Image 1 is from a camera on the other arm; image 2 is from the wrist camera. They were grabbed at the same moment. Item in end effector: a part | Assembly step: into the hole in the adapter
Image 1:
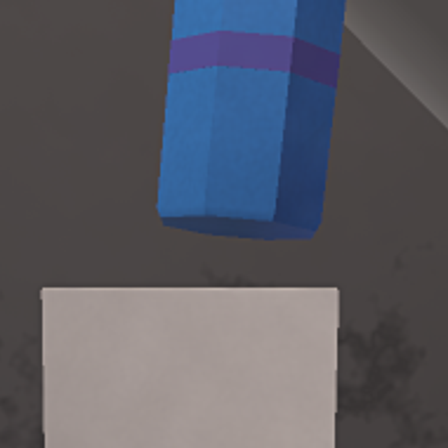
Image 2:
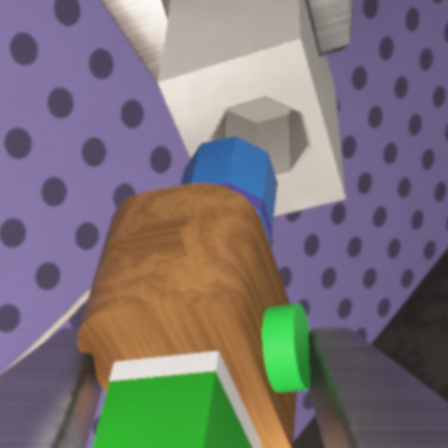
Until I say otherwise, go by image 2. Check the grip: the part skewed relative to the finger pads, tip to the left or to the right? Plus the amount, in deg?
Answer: 7.5 degrees right

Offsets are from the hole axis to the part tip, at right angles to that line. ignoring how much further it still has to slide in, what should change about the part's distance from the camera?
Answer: make it closer

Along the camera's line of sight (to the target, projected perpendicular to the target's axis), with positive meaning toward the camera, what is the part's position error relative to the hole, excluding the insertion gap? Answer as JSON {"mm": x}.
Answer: {"mm": -2.0}

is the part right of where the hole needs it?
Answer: no

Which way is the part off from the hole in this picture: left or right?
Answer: left

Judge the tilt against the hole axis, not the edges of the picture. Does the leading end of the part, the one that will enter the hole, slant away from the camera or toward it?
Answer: toward

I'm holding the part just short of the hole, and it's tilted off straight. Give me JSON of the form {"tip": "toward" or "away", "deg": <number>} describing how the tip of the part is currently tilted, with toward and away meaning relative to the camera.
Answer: {"tip": "toward", "deg": 1.9}

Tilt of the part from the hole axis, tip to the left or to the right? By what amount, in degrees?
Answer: 4.8 degrees right

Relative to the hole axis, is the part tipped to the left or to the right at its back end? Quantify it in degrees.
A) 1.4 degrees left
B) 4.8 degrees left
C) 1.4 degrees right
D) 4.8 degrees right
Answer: B
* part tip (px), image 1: (237,228)
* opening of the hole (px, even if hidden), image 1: (182,300)
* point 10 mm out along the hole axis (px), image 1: (182,207)
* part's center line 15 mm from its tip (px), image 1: (251,85)
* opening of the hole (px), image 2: (260,142)
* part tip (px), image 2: (231,173)
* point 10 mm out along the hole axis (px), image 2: (260,172)
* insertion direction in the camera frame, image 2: [0.06, -0.76, 0.64]
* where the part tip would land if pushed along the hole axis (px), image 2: (232,150)
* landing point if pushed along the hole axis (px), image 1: (236,300)

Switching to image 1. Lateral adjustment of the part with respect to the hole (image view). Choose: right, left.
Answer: Left
